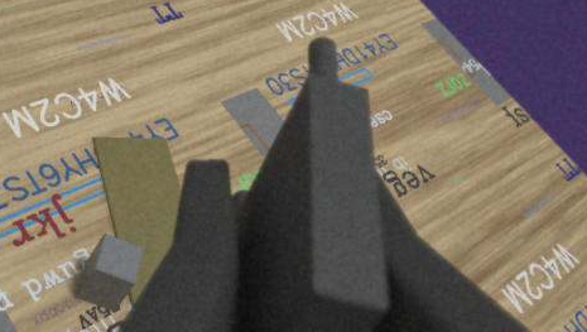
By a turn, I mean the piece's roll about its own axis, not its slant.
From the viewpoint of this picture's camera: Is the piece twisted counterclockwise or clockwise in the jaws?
Clockwise

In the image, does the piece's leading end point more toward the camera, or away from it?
Away

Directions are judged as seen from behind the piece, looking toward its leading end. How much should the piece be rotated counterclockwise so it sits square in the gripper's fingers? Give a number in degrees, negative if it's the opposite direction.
18

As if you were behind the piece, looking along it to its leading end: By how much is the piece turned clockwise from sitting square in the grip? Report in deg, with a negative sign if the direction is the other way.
18
